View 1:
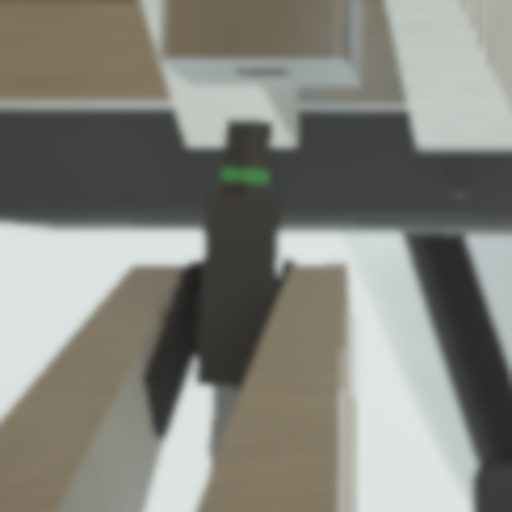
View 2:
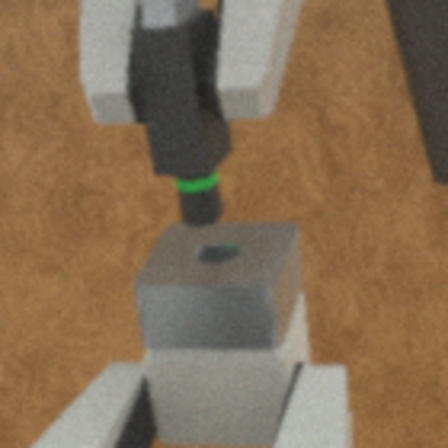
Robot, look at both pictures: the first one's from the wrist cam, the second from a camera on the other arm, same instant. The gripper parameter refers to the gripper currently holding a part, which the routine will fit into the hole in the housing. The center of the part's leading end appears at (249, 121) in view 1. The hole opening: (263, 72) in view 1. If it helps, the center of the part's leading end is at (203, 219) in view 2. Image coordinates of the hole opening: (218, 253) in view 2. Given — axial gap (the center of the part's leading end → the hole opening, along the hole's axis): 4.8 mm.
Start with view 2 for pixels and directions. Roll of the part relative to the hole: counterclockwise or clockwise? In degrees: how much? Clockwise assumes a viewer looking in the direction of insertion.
Hard to tell from this view: somewhere between 14° clockwise and 22° counterclockwise. A closer look or another angle would help.

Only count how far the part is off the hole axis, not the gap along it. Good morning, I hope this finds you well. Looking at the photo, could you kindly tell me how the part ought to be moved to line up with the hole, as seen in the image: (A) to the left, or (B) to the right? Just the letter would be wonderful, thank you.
B

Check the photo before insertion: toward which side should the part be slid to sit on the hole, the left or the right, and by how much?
The right, 1.4 mm

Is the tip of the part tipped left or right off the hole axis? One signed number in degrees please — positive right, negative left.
3

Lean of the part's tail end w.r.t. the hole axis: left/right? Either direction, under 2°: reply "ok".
Left
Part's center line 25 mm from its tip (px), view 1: (233, 377)
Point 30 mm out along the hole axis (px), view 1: (259, 381)
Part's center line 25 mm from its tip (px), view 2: (172, 23)
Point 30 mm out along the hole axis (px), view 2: (195, 19)
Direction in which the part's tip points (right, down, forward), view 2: [0.05, 0.89, 0.46]
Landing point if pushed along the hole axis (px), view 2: (207, 254)
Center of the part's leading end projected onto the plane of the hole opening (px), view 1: (251, 73)

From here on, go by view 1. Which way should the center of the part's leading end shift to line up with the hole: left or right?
Right

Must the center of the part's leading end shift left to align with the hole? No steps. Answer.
No
